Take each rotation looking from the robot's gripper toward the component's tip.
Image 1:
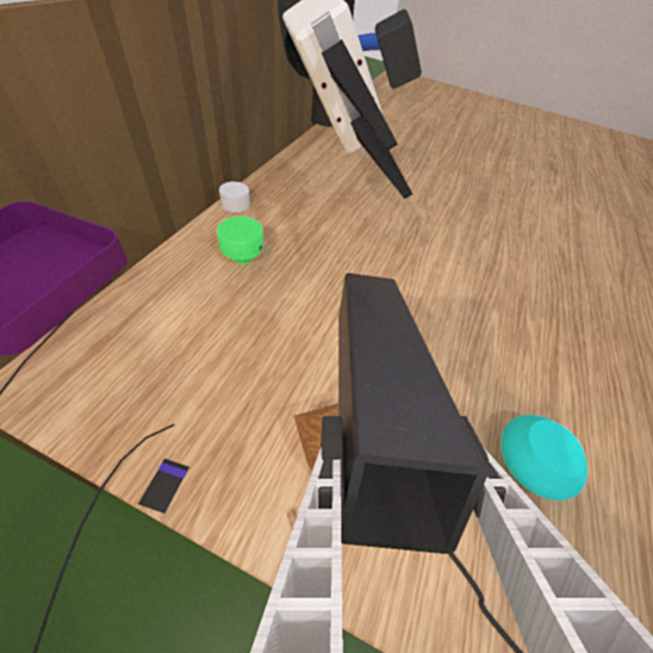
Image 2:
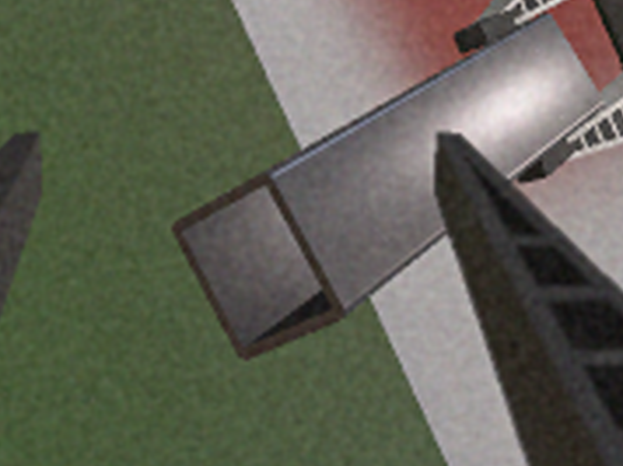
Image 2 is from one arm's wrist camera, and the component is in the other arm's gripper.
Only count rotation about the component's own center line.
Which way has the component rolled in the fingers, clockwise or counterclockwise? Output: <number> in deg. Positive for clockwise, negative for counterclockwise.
8.0
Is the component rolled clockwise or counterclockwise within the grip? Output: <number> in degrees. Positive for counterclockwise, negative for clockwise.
-8.0
